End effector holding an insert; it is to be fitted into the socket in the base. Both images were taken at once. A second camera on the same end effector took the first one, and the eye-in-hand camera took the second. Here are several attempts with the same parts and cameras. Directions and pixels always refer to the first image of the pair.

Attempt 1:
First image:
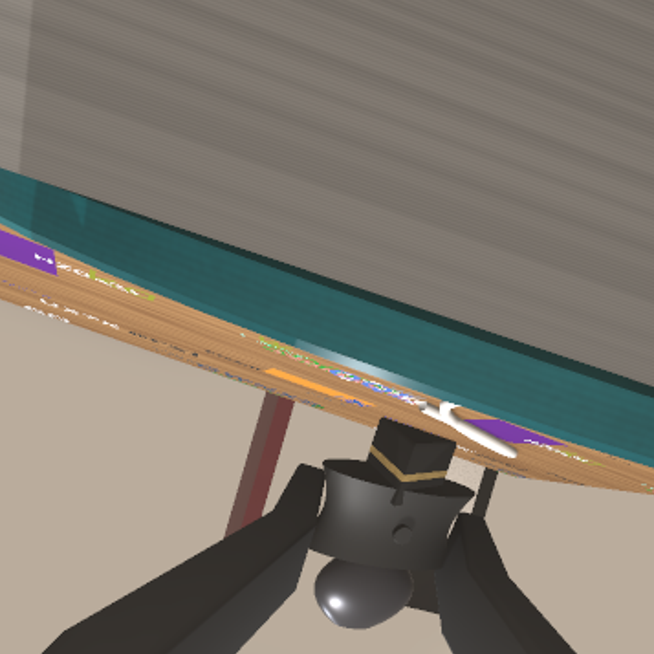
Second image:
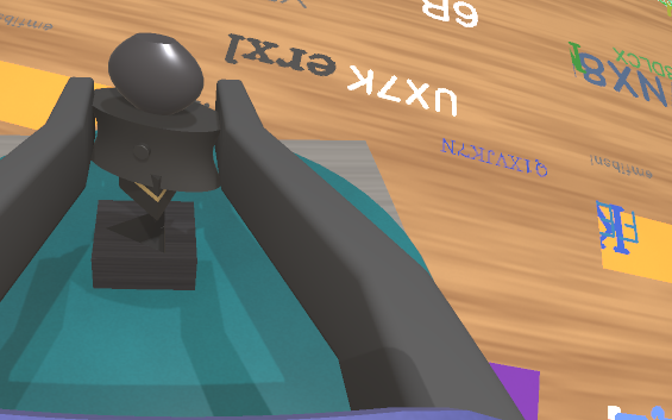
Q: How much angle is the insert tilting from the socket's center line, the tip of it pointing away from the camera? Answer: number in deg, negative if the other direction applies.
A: 0

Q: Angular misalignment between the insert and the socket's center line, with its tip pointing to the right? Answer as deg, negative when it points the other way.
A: 0

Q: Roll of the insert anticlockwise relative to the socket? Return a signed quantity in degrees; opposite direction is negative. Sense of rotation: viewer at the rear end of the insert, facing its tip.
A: -23

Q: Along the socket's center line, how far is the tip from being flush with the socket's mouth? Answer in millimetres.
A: 10.2 mm

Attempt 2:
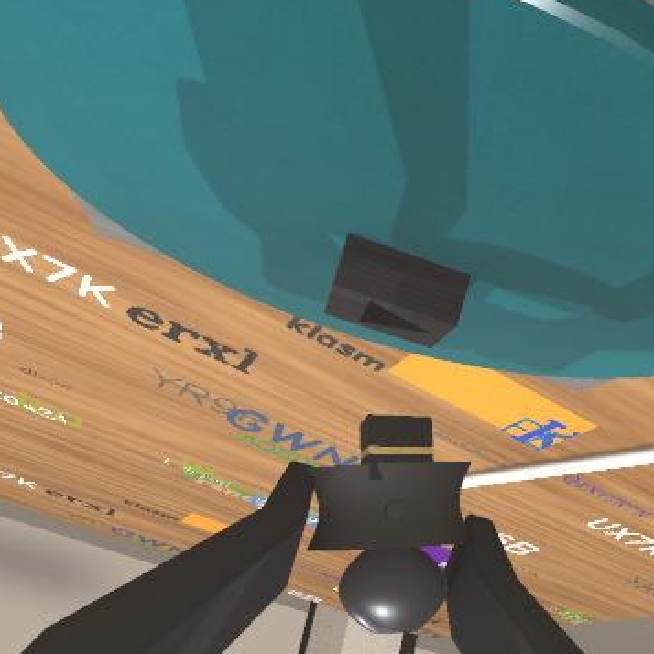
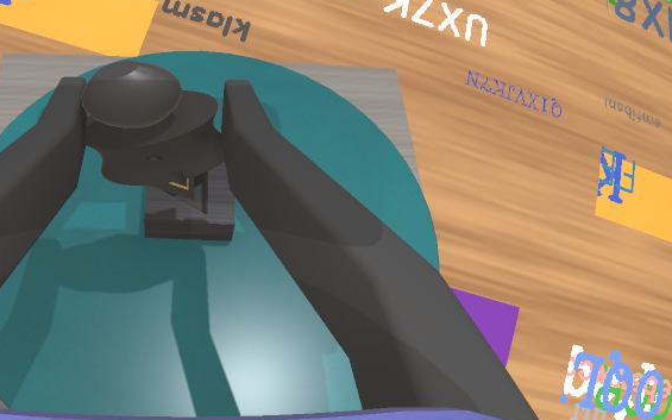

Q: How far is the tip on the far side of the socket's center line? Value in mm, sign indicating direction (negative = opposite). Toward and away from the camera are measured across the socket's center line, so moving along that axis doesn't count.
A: -9.8

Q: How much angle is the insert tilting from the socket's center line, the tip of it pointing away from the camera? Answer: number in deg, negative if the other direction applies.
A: -2

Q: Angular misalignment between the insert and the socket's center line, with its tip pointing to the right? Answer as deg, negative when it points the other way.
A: -18

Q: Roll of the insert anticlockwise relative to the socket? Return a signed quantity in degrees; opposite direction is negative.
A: +2

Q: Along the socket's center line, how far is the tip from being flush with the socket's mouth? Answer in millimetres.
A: 21.5 mm

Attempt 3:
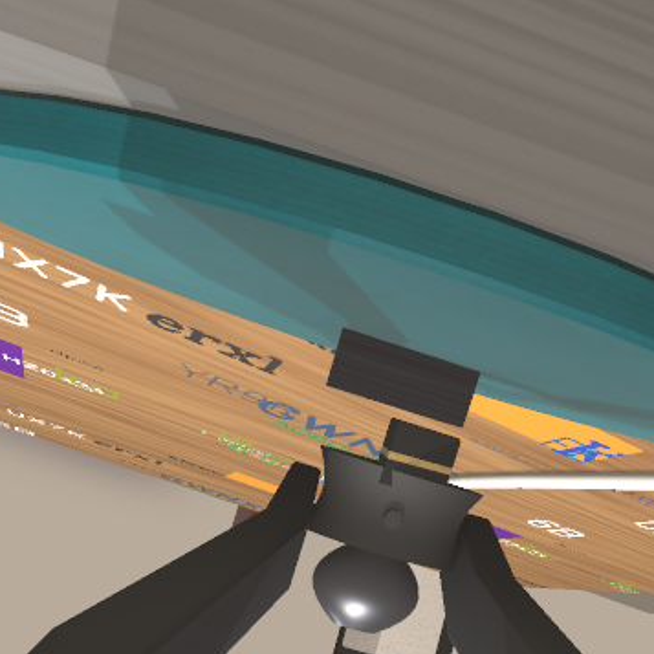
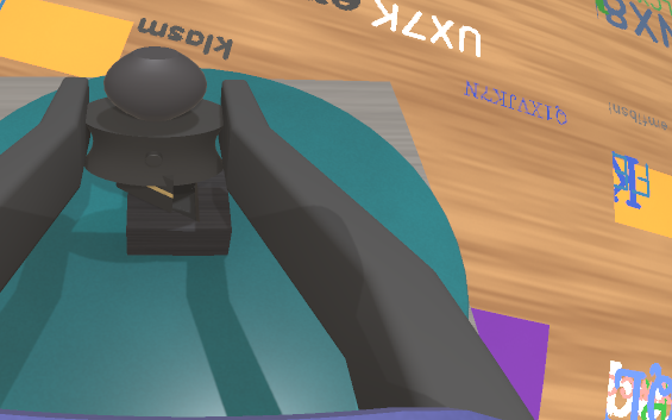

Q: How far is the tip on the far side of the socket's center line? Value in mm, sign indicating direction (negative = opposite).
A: +1.0

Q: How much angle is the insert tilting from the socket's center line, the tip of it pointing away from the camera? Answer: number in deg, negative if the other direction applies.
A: 0

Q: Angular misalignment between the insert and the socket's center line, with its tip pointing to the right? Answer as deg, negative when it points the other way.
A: 0

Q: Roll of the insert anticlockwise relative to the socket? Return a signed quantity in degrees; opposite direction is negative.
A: -1

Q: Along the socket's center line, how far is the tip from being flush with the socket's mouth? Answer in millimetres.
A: 2.0 mm

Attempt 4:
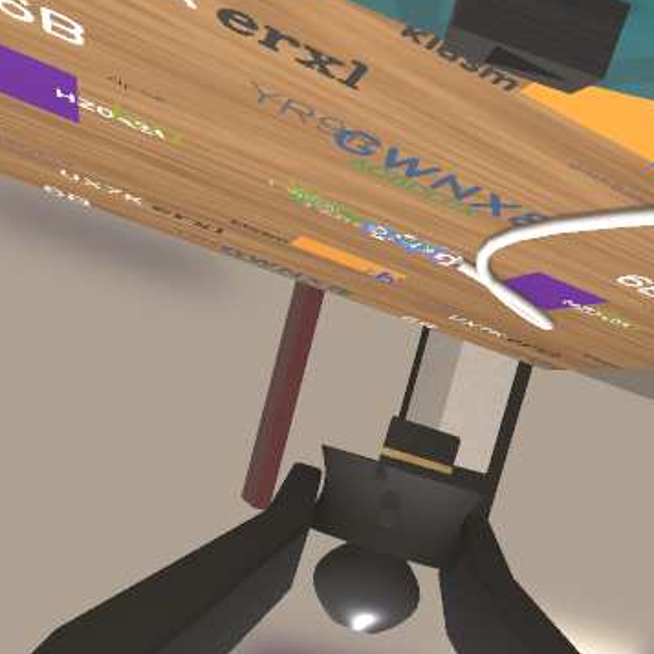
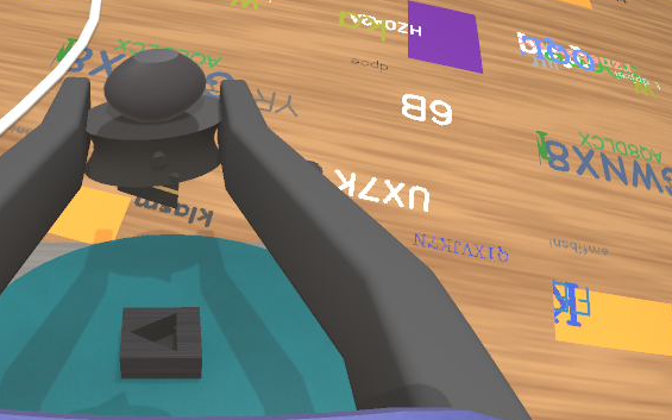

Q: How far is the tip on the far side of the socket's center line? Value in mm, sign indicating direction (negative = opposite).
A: -9.8

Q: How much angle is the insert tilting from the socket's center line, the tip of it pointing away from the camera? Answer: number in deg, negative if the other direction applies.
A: +17

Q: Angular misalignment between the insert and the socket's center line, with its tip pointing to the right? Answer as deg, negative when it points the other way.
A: 0

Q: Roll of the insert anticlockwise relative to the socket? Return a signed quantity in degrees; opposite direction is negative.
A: +9

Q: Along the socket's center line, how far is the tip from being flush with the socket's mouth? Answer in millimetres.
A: 62.6 mm
